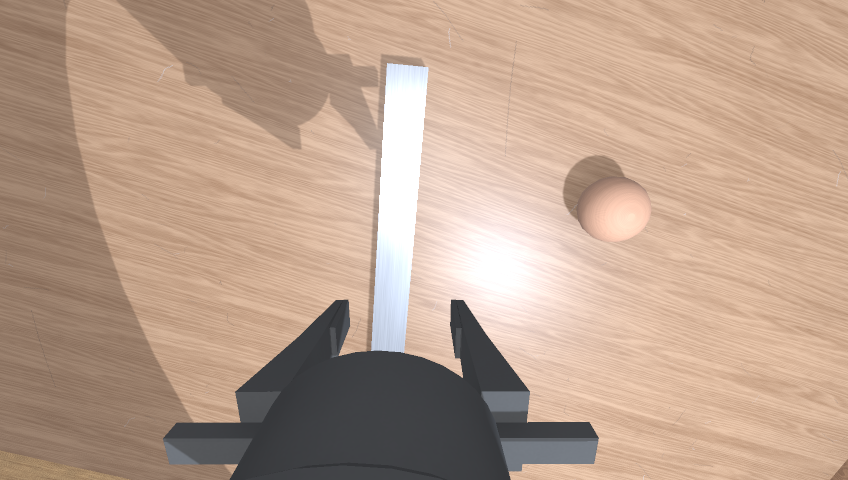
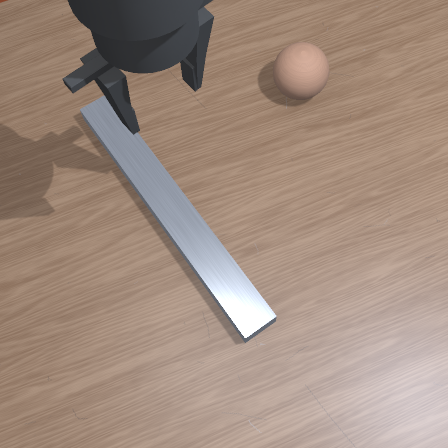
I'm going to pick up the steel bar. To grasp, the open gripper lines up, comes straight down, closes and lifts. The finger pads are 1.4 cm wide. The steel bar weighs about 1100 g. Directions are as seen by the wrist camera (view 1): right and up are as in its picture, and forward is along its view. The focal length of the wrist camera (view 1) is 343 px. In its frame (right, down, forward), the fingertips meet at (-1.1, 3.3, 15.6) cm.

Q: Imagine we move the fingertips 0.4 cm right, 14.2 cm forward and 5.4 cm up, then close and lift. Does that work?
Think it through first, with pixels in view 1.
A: Open fingertips: (389, 216) and (441, 216)
Their height above the table: 0.3 cm
Way in: a finger hits the steel bar at (387, 227).
Answer: No.
